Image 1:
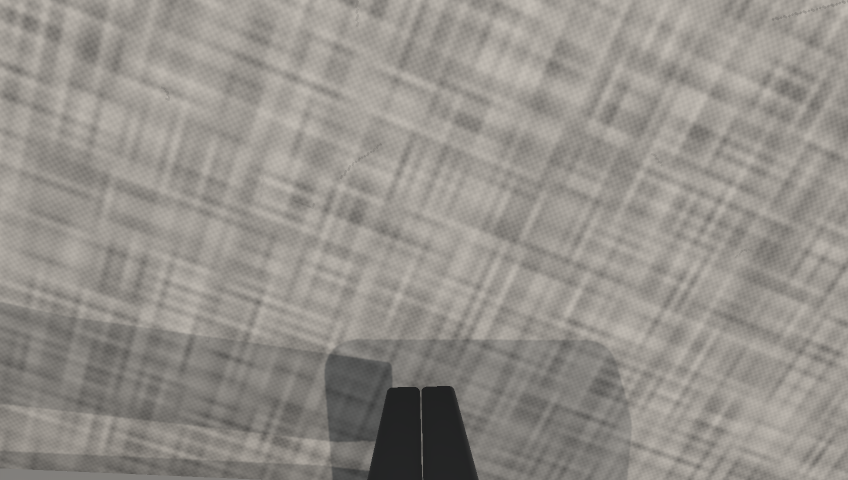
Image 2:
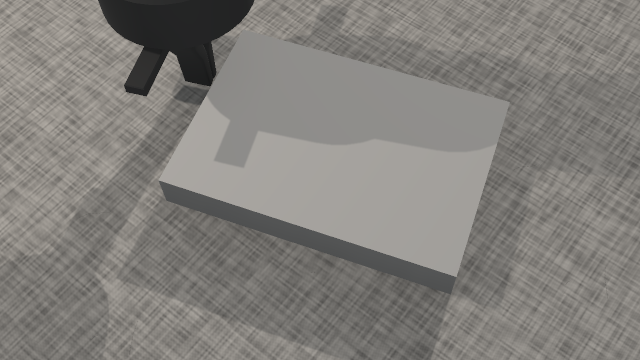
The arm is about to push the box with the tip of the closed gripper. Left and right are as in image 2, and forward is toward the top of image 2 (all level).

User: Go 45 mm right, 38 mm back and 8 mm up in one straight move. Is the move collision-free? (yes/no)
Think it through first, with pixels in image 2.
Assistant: Path of the gripper's tip: [200, 76] to [275, 121]
Height above the table: 5 mm to 13 mm
After 9 mm, a finger hits the box at [217, 76].
Answer: no
